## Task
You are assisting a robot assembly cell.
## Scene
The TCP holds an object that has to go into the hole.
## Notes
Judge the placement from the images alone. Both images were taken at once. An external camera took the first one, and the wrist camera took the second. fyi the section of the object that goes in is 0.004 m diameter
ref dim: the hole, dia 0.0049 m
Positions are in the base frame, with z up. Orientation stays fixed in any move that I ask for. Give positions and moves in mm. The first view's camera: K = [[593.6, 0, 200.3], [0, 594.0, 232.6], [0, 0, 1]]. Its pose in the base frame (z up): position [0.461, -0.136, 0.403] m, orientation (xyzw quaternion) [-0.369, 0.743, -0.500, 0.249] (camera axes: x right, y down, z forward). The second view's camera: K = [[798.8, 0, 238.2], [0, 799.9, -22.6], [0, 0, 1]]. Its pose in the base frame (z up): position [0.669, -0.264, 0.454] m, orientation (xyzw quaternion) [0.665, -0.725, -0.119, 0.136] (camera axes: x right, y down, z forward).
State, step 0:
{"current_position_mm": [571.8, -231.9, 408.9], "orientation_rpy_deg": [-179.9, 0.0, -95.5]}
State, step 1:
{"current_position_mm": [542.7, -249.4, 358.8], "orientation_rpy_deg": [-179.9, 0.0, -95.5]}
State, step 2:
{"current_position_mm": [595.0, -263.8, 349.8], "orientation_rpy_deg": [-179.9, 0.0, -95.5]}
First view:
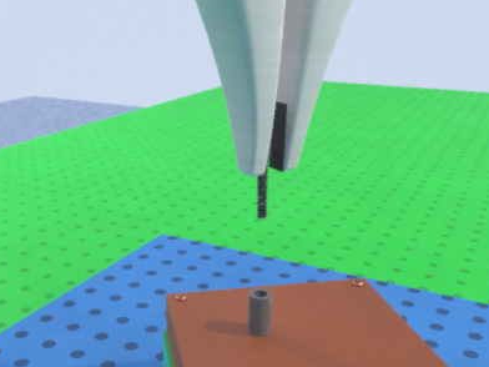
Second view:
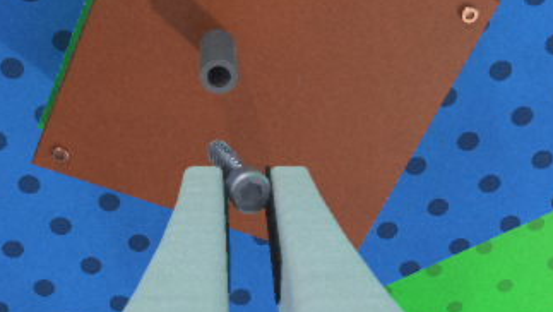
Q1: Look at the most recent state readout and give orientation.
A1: [-179.9, 0.0, -95.5]

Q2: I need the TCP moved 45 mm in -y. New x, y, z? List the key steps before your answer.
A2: Now at [595.0, -263.8, 349.8]
Move by [0.0, -45.0, 0.0]
x: 595.0 + 0.0 = 595.0
y: -263.8 - 45.0 = -308.8
z: 349.8 + 0.0 = 349.8
Answer: [595.0, -308.8, 349.8]

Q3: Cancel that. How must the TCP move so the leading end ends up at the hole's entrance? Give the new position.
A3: [594.9, -264.4, 322.5]

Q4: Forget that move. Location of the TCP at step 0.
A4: [571.8, -231.9, 408.9]
